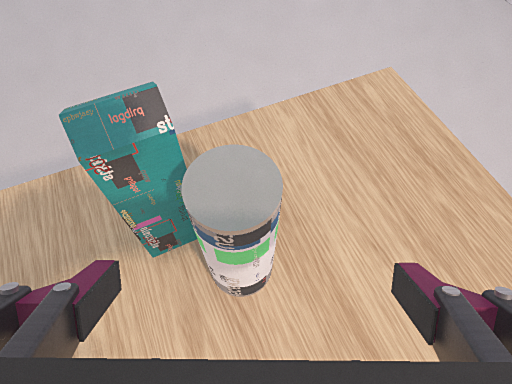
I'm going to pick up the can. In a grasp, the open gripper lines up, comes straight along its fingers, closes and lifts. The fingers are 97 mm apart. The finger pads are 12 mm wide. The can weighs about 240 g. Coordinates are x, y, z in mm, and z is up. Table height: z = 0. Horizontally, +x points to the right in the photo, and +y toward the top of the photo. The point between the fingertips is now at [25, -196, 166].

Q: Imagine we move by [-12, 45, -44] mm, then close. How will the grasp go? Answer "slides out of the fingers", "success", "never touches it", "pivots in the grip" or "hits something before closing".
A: success
